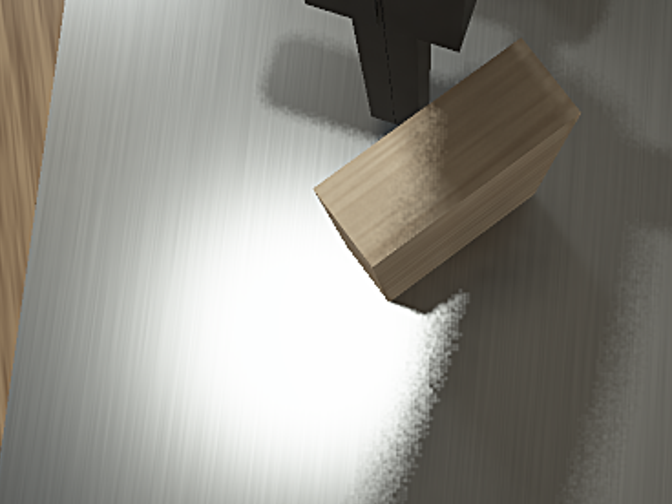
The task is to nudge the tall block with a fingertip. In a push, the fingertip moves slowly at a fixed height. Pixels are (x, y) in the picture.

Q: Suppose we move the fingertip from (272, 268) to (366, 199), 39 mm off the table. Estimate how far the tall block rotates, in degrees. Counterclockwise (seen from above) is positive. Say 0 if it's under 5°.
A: -6

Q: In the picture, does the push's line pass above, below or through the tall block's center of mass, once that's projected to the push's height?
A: Above it

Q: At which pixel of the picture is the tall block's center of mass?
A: (443, 191)

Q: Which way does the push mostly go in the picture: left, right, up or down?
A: right
